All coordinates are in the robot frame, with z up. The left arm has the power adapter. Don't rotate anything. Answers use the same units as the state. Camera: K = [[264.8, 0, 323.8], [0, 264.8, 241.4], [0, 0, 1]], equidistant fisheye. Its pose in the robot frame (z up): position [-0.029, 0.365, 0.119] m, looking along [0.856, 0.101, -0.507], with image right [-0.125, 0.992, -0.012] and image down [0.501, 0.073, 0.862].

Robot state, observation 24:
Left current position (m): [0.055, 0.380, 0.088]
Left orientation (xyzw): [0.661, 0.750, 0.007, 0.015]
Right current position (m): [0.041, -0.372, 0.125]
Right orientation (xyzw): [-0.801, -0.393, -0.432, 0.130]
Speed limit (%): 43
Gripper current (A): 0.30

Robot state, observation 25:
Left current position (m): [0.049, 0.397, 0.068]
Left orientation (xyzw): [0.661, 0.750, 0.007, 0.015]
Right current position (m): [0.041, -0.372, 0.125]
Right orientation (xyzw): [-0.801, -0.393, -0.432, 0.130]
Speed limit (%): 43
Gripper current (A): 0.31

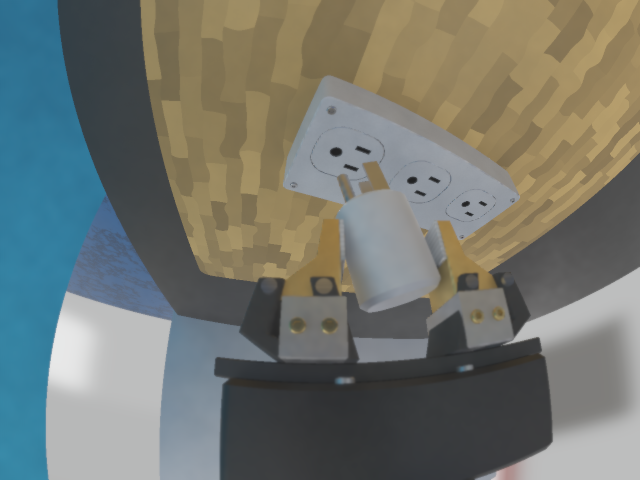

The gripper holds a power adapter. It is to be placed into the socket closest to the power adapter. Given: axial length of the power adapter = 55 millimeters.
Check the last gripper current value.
0.31 A
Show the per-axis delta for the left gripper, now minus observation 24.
[-0.006, 0.017, -0.020]
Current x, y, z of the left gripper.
[0.049, 0.397, 0.068]
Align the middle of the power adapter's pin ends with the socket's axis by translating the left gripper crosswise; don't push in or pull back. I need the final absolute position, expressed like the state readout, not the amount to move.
[0.054, 0.395, 0.068]
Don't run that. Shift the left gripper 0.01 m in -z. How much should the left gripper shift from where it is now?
[0.000, 0.000, -0.010]
